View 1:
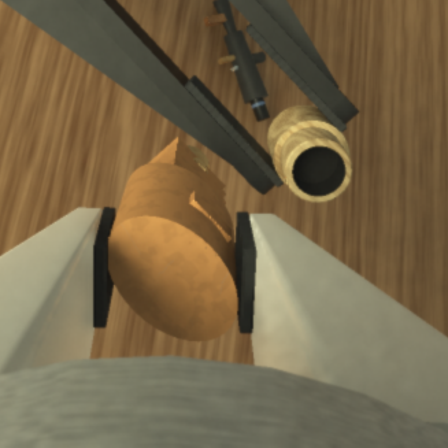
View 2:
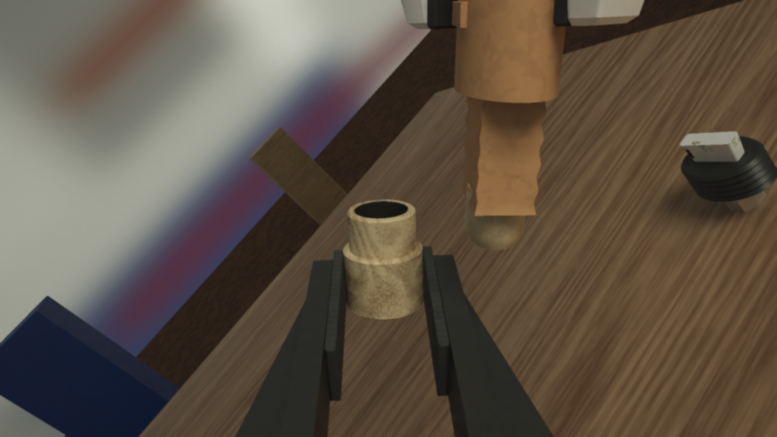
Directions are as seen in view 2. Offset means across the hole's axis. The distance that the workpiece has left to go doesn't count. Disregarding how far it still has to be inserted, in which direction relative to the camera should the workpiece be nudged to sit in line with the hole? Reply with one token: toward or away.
away

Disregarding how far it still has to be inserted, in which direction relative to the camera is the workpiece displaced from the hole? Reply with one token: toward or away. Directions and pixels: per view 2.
toward

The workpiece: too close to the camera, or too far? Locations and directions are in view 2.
Too close

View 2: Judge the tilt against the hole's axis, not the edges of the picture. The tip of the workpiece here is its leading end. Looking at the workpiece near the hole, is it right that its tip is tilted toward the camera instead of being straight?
No

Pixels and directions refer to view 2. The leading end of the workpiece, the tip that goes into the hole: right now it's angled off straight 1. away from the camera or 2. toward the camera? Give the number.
1

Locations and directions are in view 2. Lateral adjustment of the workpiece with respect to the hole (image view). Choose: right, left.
Left

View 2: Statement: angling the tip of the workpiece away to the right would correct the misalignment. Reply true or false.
true

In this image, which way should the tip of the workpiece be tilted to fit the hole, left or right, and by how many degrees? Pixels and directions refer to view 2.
Right, 2.2 degrees
